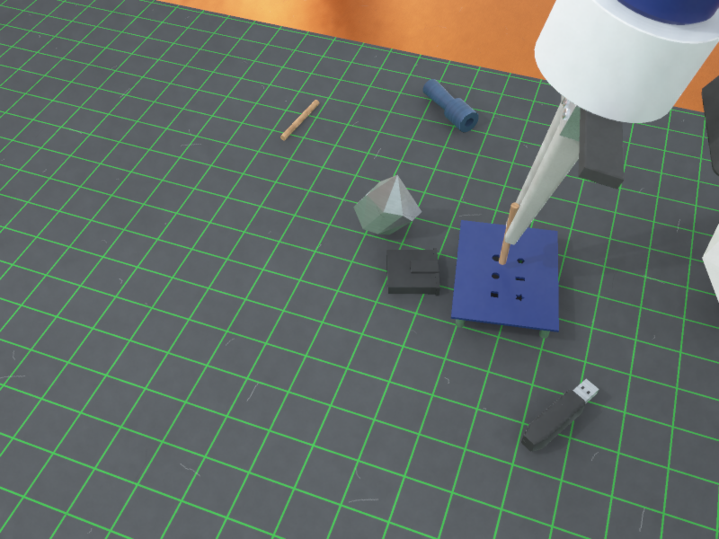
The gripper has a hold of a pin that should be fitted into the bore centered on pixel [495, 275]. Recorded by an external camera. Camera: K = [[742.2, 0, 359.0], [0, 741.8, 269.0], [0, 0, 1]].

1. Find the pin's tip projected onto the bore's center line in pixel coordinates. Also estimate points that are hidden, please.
[496, 270]

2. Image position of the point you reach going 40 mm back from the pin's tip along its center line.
[513, 211]

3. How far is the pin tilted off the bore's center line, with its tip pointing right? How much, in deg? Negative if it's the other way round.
0

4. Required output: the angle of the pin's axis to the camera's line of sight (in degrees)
41 degrees

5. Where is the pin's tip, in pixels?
[502, 261]

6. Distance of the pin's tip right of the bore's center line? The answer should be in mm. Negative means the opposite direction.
+2.0

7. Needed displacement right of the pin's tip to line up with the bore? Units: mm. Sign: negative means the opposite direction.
-2.0

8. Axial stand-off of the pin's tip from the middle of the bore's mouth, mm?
5.0 mm

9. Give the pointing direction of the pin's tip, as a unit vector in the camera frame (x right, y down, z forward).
[0.00, 0.64, 0.77]

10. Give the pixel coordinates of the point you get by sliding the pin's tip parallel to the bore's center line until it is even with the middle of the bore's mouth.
[501, 267]

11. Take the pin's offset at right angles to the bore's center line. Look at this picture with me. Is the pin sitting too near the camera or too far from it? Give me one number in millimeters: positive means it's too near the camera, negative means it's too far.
-6.6 mm

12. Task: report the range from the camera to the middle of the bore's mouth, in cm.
41.9 cm
